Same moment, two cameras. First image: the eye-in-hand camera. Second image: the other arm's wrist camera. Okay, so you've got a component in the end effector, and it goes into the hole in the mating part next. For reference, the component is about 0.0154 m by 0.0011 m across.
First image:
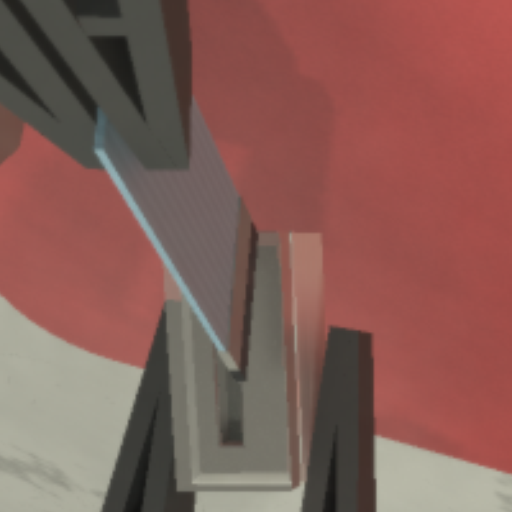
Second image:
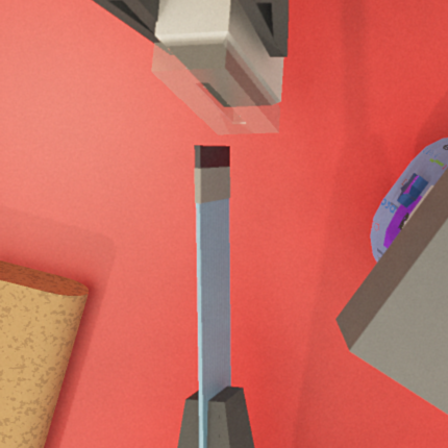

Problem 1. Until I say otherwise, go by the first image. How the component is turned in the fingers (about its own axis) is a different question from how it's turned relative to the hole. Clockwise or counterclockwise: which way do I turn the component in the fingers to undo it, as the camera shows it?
counterclockwise
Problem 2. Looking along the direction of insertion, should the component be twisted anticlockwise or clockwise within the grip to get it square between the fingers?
anticlockwise
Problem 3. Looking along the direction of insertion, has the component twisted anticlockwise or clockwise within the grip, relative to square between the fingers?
clockwise
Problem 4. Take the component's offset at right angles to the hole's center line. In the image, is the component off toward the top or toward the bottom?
Top
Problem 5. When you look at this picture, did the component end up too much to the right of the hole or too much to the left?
right
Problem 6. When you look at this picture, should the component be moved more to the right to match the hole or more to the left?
left
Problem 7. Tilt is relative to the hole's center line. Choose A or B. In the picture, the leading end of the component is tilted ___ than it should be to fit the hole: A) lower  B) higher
A
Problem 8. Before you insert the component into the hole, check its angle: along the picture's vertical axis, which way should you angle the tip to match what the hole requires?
Up
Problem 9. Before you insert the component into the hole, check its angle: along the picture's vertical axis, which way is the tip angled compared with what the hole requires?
Down
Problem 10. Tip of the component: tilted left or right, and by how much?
Left by 3°
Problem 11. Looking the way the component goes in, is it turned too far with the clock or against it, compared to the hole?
With it
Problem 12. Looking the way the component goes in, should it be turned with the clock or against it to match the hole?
Against it
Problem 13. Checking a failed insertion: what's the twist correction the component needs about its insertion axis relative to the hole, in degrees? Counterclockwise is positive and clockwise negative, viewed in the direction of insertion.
3°
